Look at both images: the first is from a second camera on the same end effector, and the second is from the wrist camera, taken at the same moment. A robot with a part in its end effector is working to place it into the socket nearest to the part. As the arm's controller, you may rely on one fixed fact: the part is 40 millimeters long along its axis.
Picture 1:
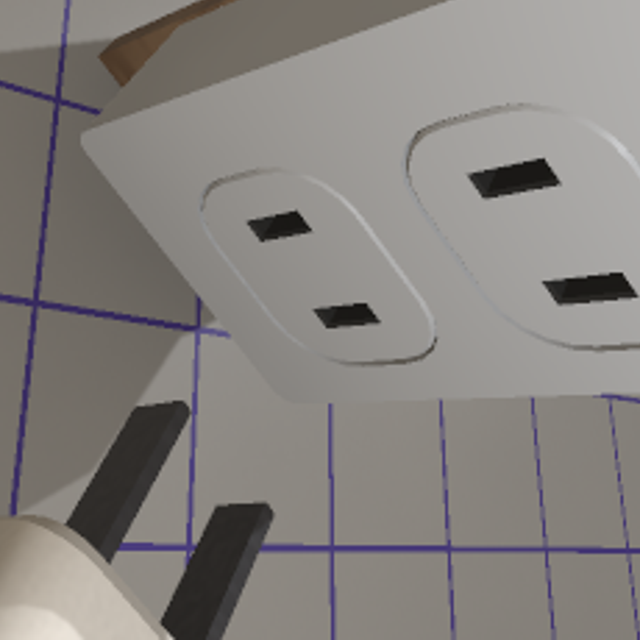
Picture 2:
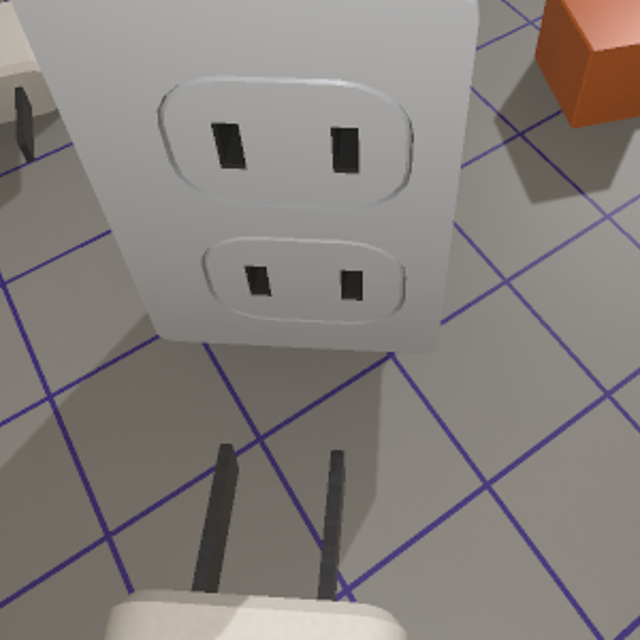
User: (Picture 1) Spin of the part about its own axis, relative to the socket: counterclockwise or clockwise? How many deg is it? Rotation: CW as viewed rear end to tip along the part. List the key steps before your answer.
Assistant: Across its tip, its midline runs from (159, 400) to (251, 512)
Matched to the socket, that would run from (159, 400) to (251, 512)
So it's rolled about 0°
So: 0 degrees
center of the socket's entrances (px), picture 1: (312, 271)
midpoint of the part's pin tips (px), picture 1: (206, 456)
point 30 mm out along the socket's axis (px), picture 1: (165, 525)
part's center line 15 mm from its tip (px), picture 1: (125, 616)
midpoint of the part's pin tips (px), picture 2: (284, 457)
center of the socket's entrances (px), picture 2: (304, 283)
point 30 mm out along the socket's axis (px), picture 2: (275, 521)
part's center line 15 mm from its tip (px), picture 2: (264, 600)
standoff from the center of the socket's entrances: 23.0 mm
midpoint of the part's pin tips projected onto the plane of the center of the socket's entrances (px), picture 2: (305, 283)
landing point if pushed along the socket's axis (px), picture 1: (312, 272)
